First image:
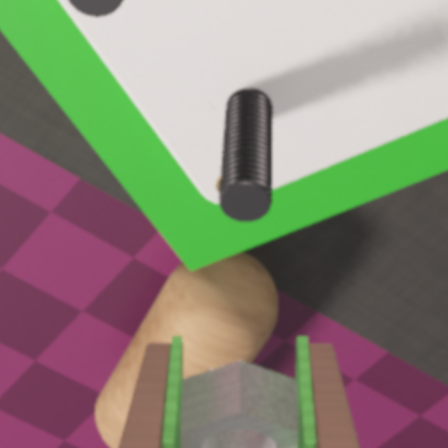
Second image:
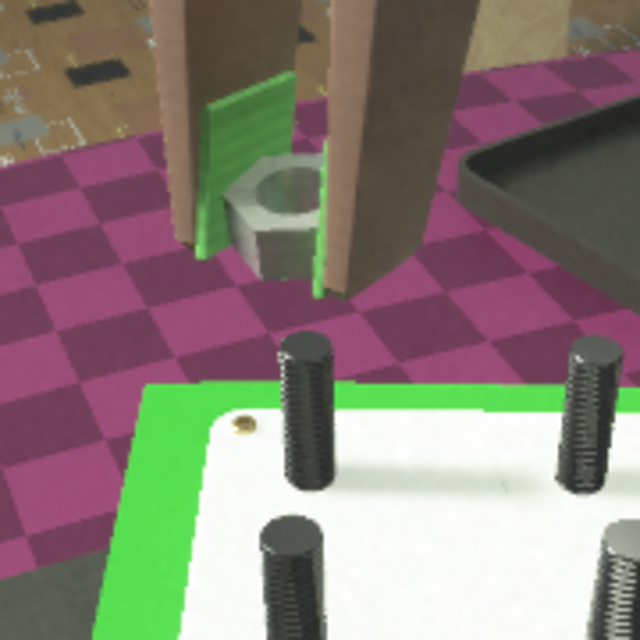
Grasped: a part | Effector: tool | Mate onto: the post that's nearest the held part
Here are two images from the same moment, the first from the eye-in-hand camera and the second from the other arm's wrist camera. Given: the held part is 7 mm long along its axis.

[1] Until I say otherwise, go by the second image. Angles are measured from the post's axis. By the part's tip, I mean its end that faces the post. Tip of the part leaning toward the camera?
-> No
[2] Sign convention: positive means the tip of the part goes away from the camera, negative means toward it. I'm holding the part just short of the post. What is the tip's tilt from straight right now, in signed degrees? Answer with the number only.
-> 7.7
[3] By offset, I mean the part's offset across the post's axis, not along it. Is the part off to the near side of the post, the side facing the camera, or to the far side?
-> far
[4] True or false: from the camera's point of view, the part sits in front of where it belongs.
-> False
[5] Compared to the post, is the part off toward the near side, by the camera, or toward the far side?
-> Toward the far side, 3.0 mm.
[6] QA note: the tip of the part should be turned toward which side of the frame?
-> Left
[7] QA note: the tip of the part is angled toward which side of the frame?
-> Right
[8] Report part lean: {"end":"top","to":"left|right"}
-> {"end":"top","to":"left"}
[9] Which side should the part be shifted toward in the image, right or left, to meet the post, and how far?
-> Left, 2.5 mm
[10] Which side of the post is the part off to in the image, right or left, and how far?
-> Right, 2.5 mm
